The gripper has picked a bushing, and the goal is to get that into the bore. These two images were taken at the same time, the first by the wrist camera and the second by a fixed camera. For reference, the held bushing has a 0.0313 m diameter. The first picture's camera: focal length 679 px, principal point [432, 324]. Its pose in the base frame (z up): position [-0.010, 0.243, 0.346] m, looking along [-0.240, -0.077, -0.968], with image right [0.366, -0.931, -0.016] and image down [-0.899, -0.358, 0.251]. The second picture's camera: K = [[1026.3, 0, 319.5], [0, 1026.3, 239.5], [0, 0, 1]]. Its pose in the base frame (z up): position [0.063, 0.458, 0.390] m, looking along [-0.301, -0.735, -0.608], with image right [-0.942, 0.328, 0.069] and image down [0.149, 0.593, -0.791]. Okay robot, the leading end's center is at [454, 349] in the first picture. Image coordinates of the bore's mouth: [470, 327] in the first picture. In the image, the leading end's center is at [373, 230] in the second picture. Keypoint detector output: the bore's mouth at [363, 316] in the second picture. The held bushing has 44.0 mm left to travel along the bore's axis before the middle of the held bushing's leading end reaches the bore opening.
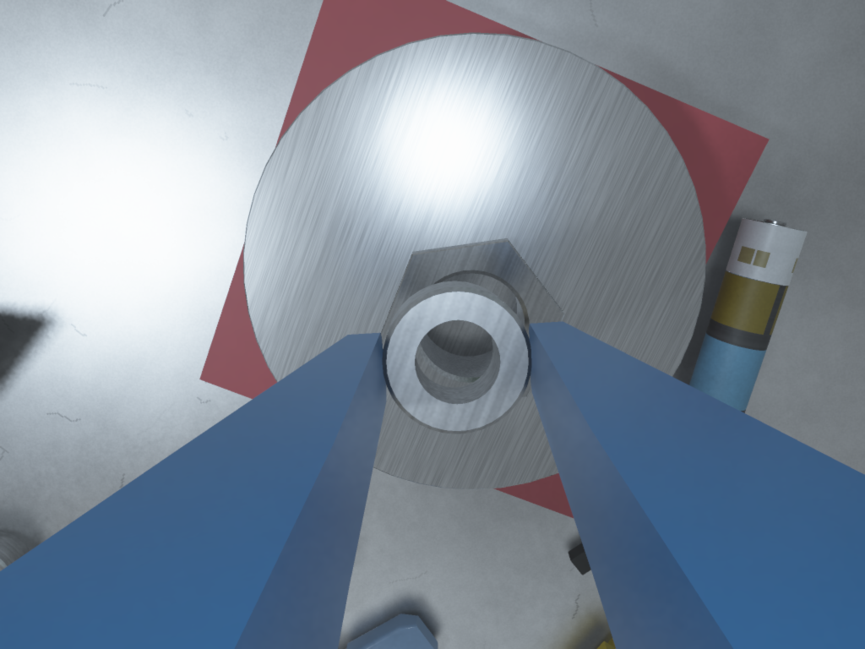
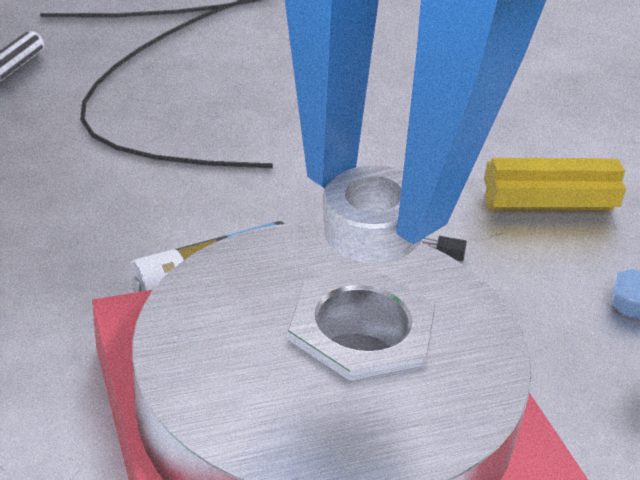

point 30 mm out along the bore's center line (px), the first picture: [475, 358]
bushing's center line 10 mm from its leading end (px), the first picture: [456, 358]
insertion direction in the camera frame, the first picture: [0.02, -0.25, 0.97]
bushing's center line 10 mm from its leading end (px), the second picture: [373, 205]
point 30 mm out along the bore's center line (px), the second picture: [372, 248]
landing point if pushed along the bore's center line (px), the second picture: [360, 333]
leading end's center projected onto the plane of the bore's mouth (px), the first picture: [451, 306]
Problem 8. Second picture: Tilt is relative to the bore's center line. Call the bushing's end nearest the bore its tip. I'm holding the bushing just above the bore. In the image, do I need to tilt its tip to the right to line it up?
No
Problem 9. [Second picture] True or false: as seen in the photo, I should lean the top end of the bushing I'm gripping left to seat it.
False
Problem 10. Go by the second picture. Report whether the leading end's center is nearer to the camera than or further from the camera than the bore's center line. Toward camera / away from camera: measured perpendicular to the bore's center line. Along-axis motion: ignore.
nearer
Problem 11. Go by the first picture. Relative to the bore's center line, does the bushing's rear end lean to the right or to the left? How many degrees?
2 degrees right
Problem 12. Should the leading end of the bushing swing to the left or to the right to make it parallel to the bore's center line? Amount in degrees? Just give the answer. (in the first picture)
2 degrees right
